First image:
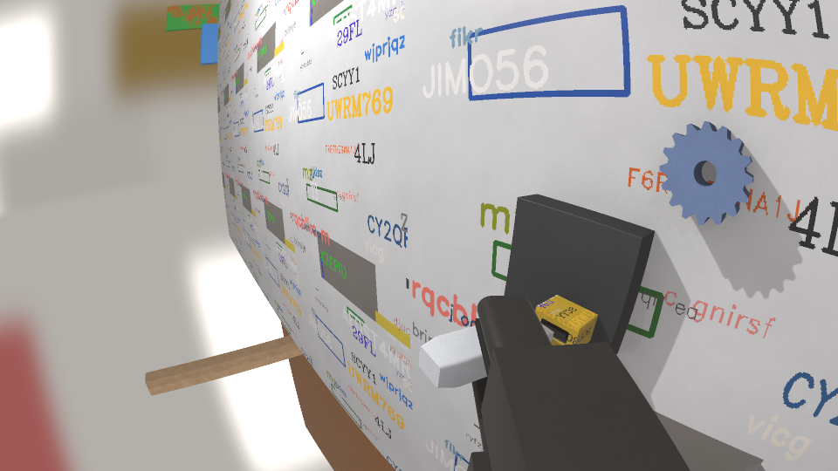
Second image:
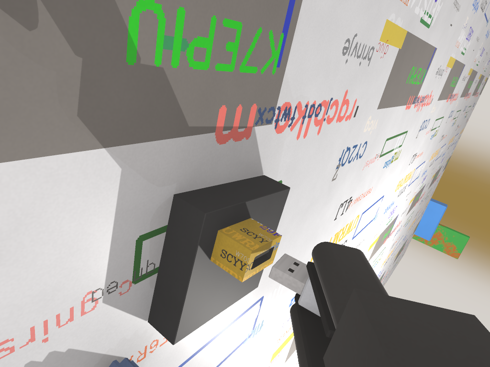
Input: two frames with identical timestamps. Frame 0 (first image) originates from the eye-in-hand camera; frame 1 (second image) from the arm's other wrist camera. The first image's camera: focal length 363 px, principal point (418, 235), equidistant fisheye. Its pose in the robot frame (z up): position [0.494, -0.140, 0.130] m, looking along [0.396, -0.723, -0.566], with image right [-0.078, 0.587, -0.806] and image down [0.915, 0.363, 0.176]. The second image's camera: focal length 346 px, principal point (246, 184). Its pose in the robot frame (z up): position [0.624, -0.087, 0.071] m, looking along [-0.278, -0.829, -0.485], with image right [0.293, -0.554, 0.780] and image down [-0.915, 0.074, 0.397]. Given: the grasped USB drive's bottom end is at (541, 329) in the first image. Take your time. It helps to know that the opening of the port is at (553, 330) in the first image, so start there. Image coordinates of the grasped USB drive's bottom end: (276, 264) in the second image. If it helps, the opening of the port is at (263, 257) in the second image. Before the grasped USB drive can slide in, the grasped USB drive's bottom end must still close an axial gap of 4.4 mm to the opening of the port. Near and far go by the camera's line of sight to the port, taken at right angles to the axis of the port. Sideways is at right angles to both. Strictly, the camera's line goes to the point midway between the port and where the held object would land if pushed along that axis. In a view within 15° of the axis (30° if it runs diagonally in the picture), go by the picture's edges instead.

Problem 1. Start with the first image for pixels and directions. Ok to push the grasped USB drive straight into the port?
No. Tilt the grasped USB drive's rear end 8 degrees toward the bottom of the picture and 4 degrees toward the viewer, pivoting on its tip. Shift the grasped USB drive 3.0 mm toward the bottom of the picture and 0.7 mm toward the viewer. Then guide it straight in.
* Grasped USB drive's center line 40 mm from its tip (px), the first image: (446, 361)
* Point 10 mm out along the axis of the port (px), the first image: (537, 341)
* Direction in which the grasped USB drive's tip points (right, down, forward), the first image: [0.88, -0.10, 0.46]
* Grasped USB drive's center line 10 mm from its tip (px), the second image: (303, 278)
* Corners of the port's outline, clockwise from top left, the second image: (254, 257), (274, 246), (270, 258), (250, 270)
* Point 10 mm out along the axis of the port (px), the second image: (287, 272)
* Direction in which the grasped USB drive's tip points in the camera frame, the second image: [-0.85, -0.40, 0.35]
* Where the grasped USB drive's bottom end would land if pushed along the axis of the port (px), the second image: (266, 258)
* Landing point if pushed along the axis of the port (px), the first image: (548, 324)
